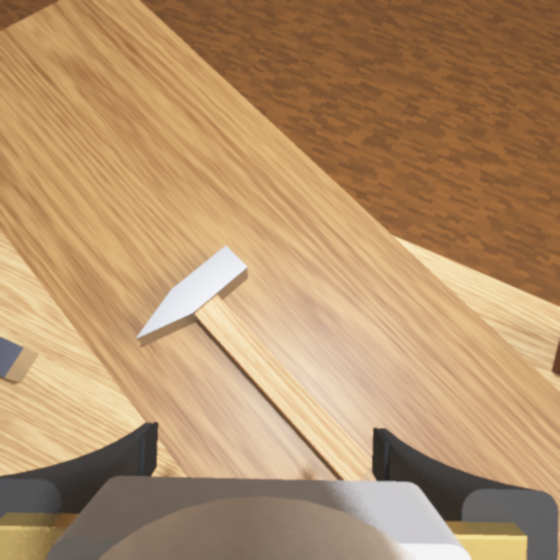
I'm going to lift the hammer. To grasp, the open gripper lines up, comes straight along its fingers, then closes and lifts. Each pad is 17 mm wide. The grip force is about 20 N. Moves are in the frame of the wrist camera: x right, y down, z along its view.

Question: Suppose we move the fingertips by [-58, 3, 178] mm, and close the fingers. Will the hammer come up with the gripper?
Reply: No
